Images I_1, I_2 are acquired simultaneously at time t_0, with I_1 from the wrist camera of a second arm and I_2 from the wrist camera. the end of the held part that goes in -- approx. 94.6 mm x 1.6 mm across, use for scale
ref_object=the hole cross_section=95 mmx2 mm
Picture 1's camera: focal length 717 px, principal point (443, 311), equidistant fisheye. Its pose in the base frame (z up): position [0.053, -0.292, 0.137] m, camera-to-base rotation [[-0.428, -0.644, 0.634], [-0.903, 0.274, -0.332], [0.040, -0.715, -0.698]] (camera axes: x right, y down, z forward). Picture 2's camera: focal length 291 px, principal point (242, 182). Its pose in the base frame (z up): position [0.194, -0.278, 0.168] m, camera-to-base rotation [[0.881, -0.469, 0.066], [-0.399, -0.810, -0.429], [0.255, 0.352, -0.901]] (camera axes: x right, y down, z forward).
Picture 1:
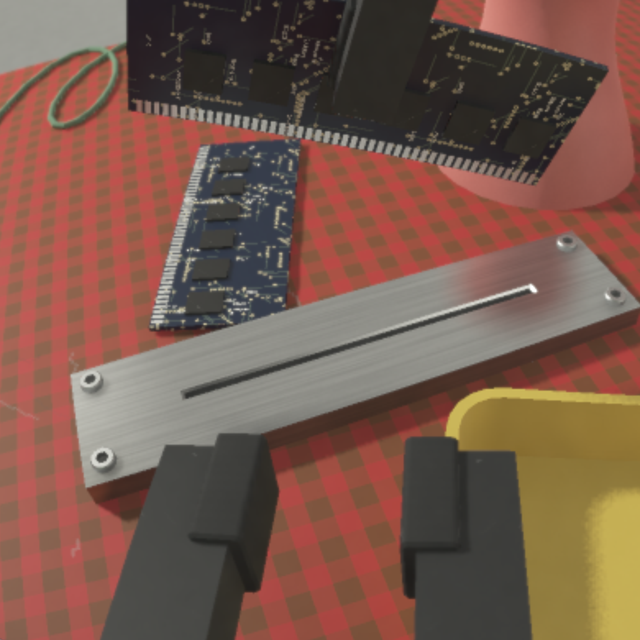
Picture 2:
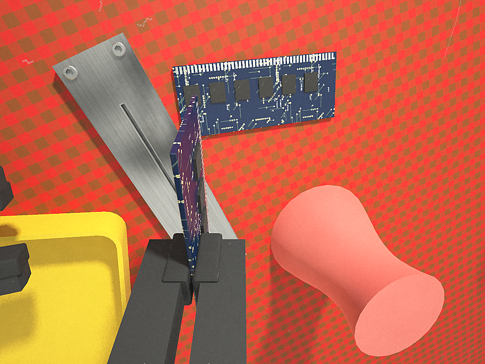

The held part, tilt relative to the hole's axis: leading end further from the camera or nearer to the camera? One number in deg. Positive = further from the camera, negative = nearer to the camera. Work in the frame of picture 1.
16
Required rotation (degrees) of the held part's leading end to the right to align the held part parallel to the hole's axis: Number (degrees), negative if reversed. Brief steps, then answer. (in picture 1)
Leading end at (337, 143)
10 mm back along its center line: (346, 111)
If it were straight, that would be at (335, 103)
The difference has a component of 10.9 px to the right
At about 4.7 px/mm, that's 10.9 / 4.7 = 2.3 mm
Its back end leans asin(2.3 / 10) = 13° that way, so its leading end points to the left
So: 13
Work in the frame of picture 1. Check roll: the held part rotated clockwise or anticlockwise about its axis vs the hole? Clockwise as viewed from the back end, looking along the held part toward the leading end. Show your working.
Across its leading end, its midline runs from (139, 110) to (525, 181)
Matched to the hole, that would run from (134, 170) to (507, 128)
So it's rolled about 22° clockwise
So: clockwise
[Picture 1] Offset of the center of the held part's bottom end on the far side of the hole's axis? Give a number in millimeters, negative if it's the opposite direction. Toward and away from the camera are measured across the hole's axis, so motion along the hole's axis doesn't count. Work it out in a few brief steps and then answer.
Picture 1: leading end at (337, 143), hole at (368, 338)
Picture 2: leading end at (205, 203), hole at (170, 181)
Let g be the gap along the axis, d the offset away from picture 1's camera, and s the offset to the right in picture 1
s ≈ -4.7 mm
In picture 1 it looks 43.3 mm out along the axis: 0.69 g + 0.72 d + 0.01 s = 43.3
In picture 2 it looks 14.0 mm across the axis (right is positive): 0.99 d + 0.12 s = 14.0
Solving: g = 47.5 mm, d = 14.7 mm
So: 14.7
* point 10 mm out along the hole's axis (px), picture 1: (366, 309)
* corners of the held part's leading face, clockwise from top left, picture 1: (140, 107), (525, 179), (525, 184), (138, 112)
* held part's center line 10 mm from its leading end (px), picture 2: (203, 219)
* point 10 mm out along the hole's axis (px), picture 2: (170, 187)
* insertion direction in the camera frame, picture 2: [-0.26, -0.35, 0.90]
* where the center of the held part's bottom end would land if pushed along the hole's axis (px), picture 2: (193, 168)
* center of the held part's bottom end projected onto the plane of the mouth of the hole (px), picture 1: (347, 299)
